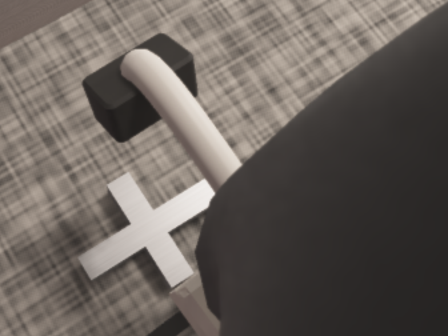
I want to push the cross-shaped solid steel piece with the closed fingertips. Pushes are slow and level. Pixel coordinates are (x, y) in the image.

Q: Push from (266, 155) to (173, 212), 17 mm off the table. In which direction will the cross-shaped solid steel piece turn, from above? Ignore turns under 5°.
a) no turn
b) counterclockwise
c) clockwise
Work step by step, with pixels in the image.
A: In the image, it goes mostly left.
The center of mass is at (148, 230).
The push's line passes through the center of mass.
Pushing left, through the center of mass, slides it with almost no turn.
Answer: a
